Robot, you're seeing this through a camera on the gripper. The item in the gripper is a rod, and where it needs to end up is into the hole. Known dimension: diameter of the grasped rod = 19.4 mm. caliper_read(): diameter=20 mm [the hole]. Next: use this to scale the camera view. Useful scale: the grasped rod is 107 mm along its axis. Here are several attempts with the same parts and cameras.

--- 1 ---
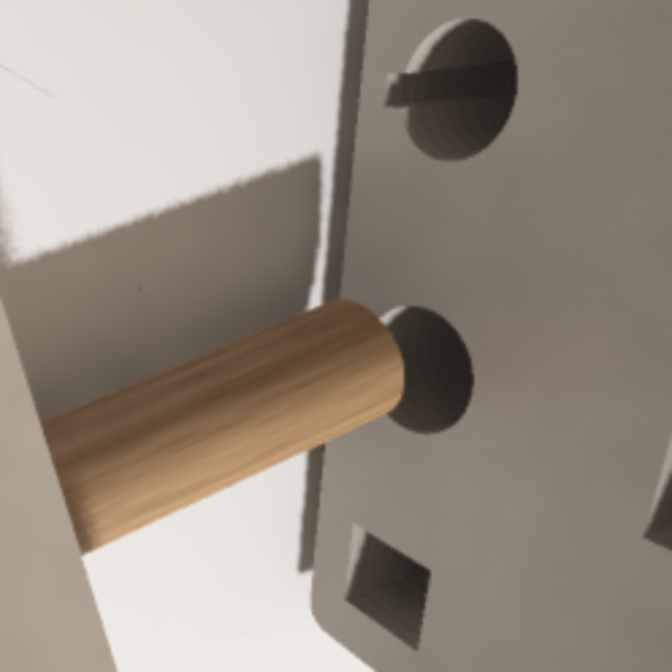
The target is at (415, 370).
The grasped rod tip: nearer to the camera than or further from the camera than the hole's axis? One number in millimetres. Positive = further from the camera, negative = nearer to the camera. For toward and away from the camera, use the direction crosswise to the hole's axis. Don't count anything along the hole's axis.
5.1
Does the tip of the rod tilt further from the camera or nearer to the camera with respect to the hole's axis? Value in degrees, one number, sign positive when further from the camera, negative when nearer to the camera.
-5
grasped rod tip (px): (354, 358)
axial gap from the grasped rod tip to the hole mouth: 5.8 mm

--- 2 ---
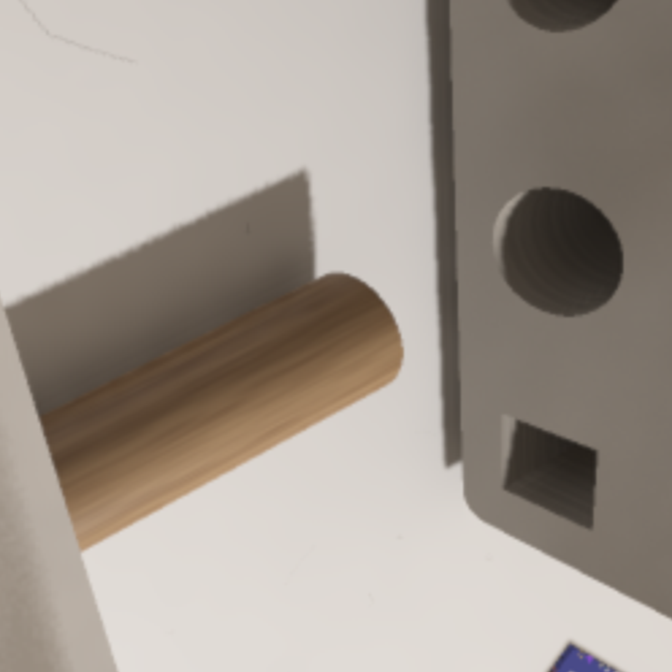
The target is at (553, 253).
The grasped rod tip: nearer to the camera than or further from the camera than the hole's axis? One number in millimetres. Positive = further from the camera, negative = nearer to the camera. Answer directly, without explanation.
12.1
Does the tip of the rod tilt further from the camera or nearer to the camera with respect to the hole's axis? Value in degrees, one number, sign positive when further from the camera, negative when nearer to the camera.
0
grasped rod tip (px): (352, 331)
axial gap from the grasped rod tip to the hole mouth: 26.7 mm

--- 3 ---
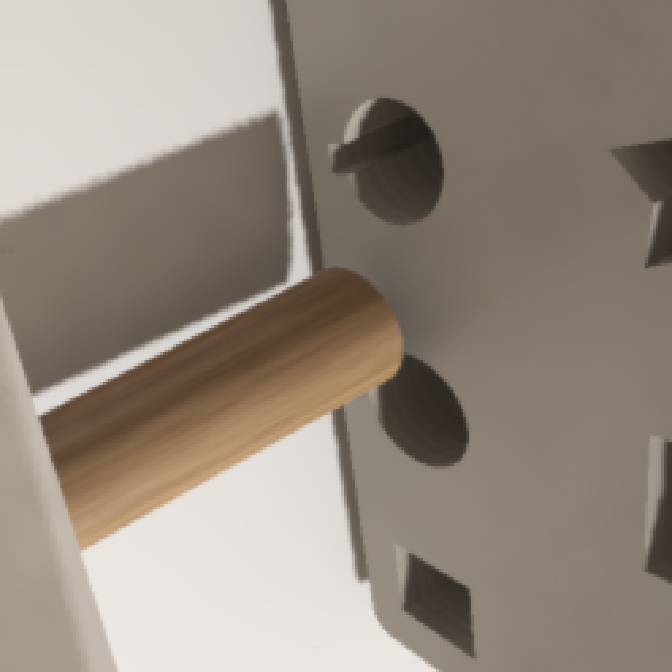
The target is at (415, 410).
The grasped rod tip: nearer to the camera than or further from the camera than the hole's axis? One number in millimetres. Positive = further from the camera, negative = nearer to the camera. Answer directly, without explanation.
-5.2
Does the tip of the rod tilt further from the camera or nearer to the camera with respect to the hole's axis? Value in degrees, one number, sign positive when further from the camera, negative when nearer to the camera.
1
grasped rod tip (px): (351, 326)
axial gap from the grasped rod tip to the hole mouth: 5.5 mm

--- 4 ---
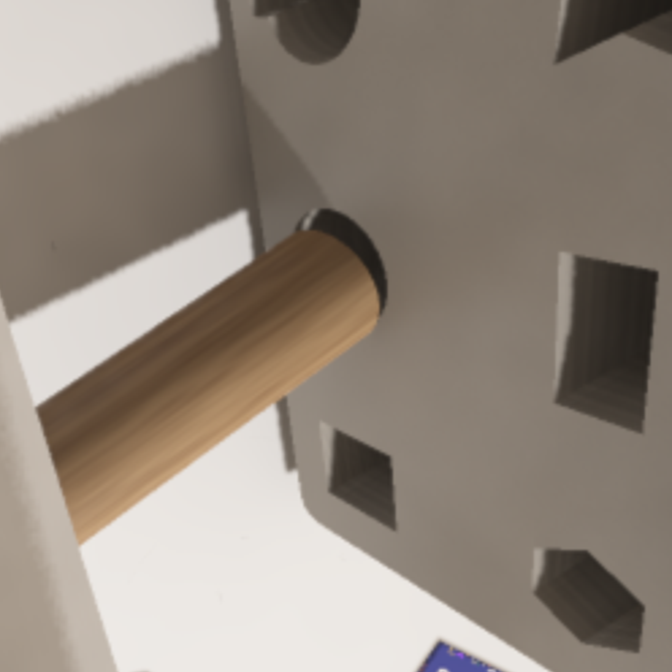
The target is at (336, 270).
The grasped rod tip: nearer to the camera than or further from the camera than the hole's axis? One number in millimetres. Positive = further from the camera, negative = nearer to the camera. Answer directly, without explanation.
1.0
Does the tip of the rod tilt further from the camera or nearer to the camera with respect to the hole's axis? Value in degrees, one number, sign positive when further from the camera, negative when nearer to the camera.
1
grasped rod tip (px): (325, 286)
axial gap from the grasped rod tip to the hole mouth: 2.3 mm
